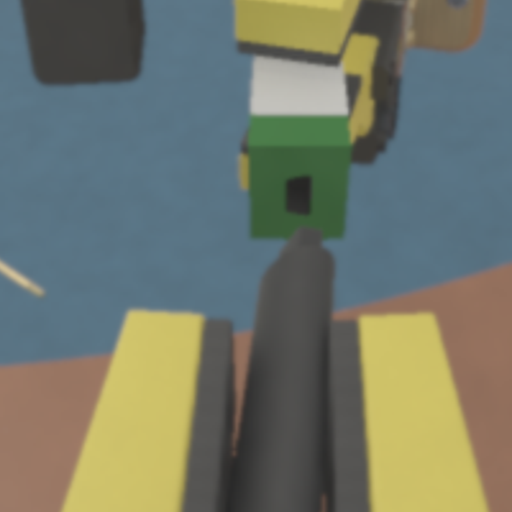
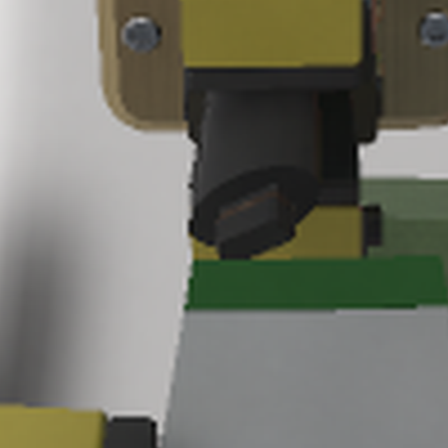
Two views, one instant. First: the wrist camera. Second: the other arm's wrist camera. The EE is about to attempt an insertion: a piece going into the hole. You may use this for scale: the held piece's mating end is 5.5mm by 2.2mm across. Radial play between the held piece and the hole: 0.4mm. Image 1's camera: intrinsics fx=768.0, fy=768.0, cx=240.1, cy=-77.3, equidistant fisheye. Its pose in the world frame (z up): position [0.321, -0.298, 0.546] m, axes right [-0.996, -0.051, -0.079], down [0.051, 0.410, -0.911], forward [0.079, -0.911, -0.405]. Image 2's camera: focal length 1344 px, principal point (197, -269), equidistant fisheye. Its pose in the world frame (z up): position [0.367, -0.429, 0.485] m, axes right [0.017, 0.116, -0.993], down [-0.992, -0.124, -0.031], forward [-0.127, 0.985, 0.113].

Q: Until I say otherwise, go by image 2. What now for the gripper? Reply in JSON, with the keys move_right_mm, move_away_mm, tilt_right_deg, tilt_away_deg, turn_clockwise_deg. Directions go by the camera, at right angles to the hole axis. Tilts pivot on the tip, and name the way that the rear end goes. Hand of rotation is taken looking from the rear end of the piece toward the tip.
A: {"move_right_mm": 4.3, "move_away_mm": -0.1, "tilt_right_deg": 0, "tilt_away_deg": 4, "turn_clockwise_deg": -27}
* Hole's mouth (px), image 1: (298, 195)
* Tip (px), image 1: (299, 242)
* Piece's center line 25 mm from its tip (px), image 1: (276, 471)
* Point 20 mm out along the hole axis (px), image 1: (299, 337)
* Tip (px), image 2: (251, 243)
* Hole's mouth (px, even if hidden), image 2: (317, 336)
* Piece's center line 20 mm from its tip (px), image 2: (261, 110)
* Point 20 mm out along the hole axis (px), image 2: (316, 189)
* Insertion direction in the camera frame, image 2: [-0.08, 0.12, -0.99]
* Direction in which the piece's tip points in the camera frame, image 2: [-0.08, 0.19, -0.98]
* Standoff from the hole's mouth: 11.6 mm
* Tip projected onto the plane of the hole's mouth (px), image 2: (243, 336)
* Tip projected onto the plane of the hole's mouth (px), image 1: (298, 166)
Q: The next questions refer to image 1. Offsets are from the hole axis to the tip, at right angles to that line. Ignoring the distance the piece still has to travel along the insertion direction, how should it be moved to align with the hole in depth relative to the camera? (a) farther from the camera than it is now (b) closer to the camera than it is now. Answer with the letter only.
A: a
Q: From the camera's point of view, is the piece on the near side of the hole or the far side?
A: The near side.
